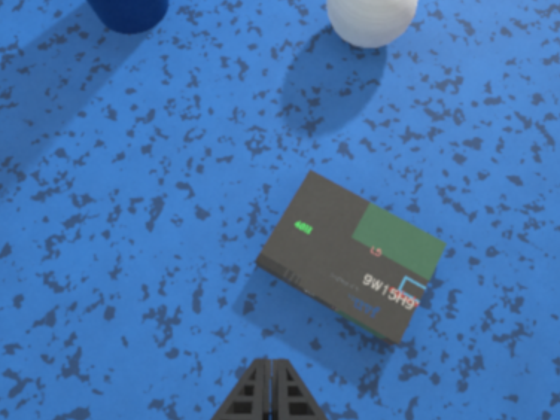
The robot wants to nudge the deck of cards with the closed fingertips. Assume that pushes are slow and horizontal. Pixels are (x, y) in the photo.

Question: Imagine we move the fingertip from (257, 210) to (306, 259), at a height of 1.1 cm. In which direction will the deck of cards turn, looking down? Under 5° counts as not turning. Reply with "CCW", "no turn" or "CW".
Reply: CCW
